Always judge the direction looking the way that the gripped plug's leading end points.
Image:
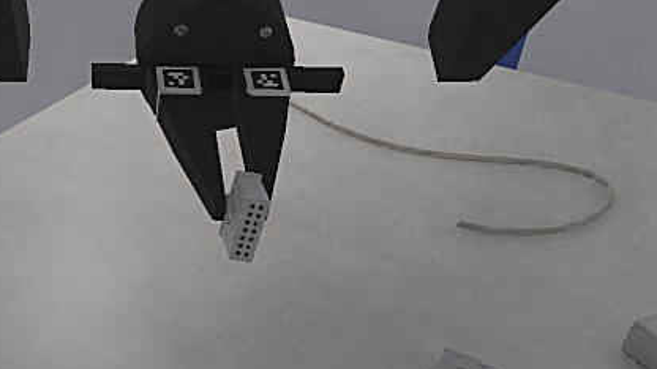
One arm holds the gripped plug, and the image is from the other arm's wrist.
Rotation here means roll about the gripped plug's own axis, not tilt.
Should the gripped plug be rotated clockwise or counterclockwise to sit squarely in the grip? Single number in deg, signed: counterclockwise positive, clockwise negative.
-10
